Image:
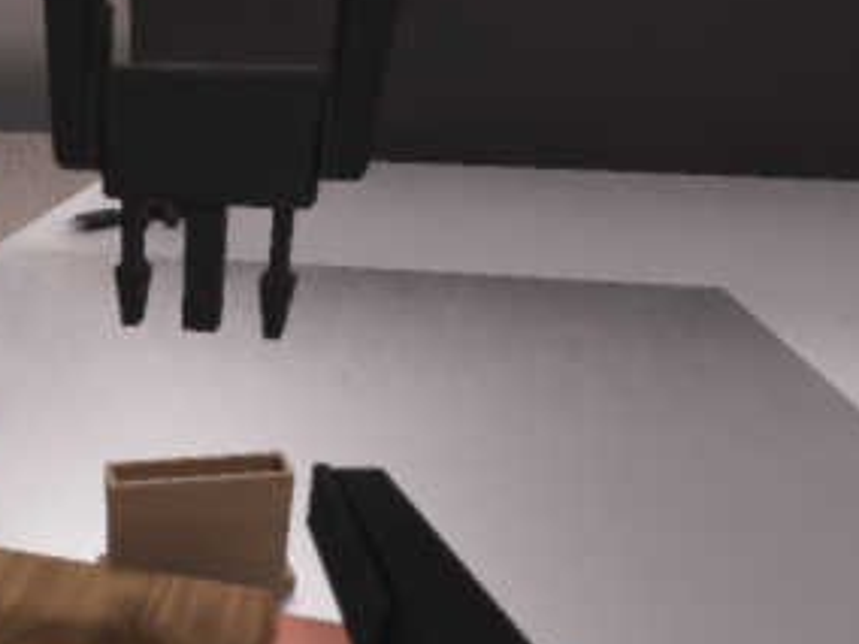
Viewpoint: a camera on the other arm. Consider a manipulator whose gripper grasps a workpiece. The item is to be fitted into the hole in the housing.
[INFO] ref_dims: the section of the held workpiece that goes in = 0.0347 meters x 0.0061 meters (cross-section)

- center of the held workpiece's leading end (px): (201, 327)
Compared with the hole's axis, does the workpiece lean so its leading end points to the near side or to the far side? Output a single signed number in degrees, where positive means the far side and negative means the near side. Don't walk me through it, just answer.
0
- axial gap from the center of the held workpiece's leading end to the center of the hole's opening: 29.9 mm
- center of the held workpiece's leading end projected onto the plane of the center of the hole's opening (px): (196, 460)
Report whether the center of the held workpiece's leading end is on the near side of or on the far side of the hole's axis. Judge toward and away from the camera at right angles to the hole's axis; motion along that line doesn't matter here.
far side
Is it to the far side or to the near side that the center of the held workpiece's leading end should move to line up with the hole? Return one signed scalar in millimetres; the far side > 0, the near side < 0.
-3.0
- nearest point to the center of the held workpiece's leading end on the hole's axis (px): (203, 333)
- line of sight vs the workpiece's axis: 70°
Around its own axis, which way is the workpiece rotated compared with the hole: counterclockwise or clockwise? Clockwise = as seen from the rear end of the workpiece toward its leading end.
clockwise
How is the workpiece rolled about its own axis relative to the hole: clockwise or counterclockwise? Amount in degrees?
clockwise, 22°
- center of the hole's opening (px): (198, 467)
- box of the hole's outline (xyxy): [111, 454, 286, 482]
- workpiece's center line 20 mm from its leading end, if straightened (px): (205, 224)
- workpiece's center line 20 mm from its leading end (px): (206, 224)
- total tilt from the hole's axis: 0°
